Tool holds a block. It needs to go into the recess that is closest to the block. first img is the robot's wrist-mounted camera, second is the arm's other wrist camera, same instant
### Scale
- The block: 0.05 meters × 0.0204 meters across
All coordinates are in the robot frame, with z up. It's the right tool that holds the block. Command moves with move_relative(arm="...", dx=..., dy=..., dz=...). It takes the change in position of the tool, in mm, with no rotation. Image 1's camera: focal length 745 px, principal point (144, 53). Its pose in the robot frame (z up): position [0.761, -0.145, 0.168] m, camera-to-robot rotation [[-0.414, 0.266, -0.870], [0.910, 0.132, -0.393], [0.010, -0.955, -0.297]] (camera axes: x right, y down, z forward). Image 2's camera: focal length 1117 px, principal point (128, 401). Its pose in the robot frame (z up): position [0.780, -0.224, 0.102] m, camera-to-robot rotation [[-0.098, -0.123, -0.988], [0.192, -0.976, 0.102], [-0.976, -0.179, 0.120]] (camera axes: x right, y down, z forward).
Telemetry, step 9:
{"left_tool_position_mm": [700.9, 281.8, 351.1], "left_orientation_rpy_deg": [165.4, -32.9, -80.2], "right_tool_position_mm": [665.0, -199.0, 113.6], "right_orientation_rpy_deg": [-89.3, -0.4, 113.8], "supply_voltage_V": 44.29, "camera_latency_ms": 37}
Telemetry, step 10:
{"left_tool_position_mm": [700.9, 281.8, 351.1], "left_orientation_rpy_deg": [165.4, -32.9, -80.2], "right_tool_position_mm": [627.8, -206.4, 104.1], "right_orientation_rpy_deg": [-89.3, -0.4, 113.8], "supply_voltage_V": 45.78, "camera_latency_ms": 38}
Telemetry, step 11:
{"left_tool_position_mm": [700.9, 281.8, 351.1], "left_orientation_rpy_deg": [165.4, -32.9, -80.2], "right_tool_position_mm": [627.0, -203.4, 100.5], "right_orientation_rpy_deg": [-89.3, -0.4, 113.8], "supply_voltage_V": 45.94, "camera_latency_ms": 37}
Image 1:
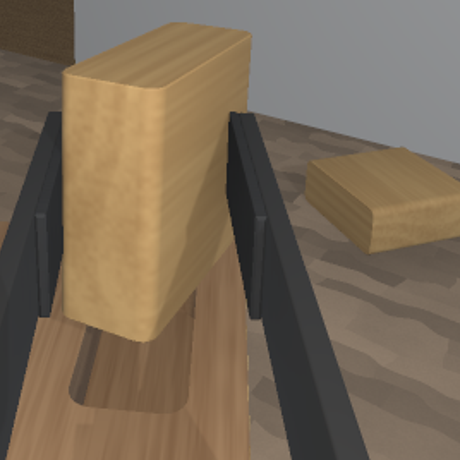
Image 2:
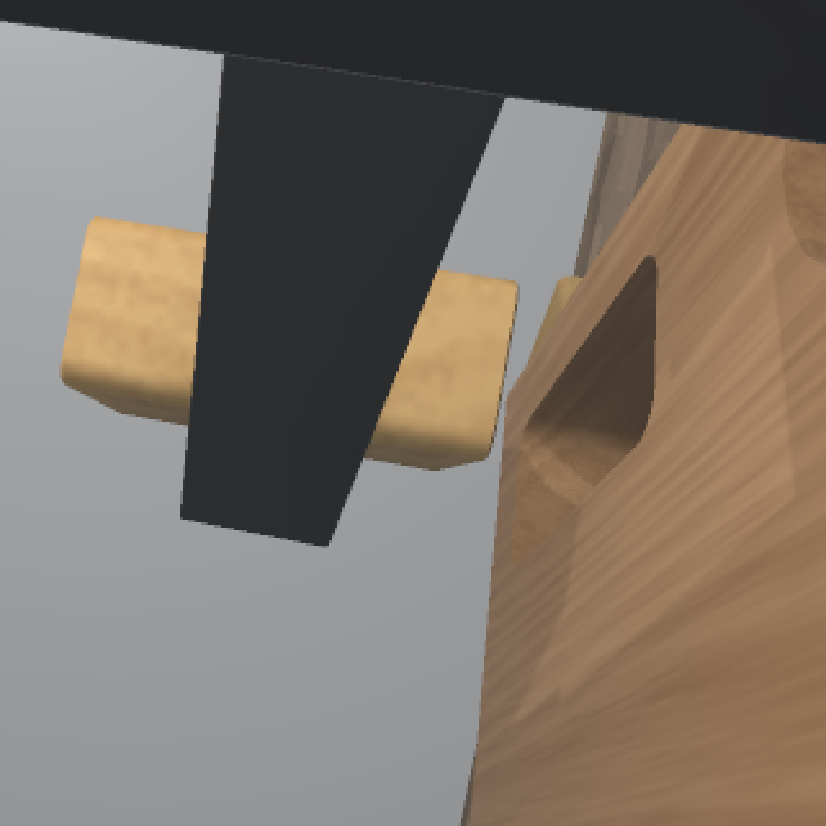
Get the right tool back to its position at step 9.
move_relative(arm="right", dx=38.0, dy=4.4, dz=13.1)
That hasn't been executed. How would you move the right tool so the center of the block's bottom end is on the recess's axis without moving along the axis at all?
move_relative(arm="right", dx=2.3, dy=-3.0, dz=0.0)
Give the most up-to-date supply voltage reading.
45.94 V
